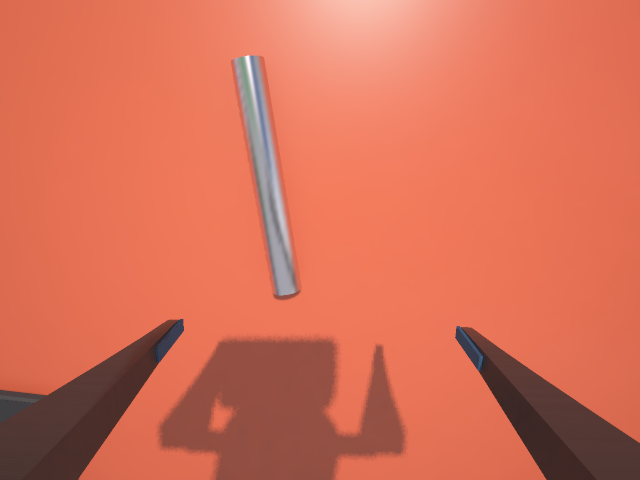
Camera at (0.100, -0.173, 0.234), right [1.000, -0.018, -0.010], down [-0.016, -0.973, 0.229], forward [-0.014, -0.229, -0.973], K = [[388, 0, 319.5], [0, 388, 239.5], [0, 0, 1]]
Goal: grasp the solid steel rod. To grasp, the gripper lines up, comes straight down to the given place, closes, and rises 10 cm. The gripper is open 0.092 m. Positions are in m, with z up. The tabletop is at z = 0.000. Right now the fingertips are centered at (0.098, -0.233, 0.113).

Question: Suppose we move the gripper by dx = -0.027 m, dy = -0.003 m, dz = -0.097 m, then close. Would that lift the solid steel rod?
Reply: No.
